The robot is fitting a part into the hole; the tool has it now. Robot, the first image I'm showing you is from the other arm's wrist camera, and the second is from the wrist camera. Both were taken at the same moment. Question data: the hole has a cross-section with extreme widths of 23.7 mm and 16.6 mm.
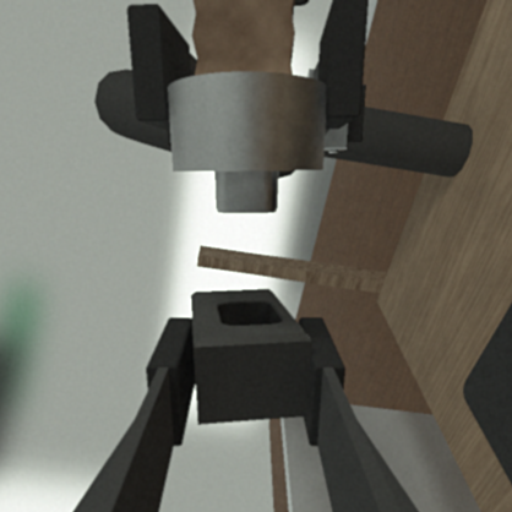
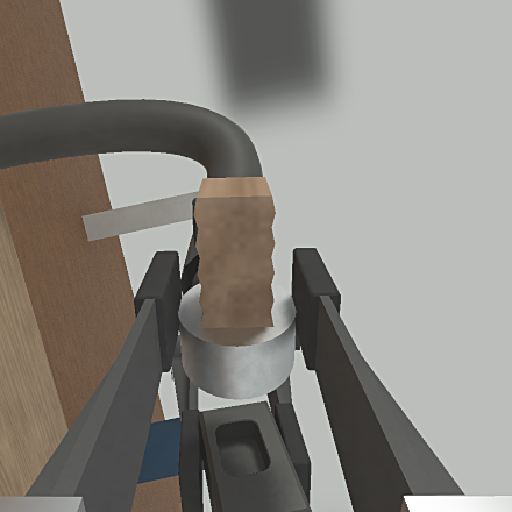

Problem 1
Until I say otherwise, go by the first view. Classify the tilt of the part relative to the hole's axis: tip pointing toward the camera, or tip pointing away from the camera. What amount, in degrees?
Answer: Away, 1 deg
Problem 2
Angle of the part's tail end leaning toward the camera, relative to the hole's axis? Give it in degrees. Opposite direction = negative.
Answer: 1
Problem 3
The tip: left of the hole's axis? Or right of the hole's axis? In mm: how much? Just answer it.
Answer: Right, 0.3 mm
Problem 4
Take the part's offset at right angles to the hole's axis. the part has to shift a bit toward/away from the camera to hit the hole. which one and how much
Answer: away, 3.5 mm
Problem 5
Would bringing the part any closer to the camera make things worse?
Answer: Yes
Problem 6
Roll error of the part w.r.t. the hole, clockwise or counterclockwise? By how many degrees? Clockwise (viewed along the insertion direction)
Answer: Clockwise, 12 deg
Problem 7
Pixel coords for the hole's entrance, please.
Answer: [248, 312]
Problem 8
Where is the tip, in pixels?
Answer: [248, 209]
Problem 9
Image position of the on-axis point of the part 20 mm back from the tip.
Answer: [248, 125]
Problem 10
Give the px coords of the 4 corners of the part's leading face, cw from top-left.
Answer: [215, 213], [225, 206], [276, 206], [276, 213]
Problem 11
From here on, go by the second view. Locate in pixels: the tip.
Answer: [238, 375]
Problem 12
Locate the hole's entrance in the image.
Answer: [241, 445]
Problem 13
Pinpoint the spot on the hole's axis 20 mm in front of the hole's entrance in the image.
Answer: [240, 402]
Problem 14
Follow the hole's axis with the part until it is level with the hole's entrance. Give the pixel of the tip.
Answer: [239, 437]
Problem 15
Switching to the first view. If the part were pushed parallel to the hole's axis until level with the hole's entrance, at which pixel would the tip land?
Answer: [249, 315]
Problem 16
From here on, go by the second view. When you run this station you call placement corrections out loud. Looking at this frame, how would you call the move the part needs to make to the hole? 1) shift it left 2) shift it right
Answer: 2
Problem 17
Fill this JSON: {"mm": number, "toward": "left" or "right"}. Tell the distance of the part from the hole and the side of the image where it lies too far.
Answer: {"mm": 0.6, "toward": "left"}
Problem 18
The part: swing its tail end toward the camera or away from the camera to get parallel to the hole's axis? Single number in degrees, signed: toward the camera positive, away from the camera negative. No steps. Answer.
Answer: 1
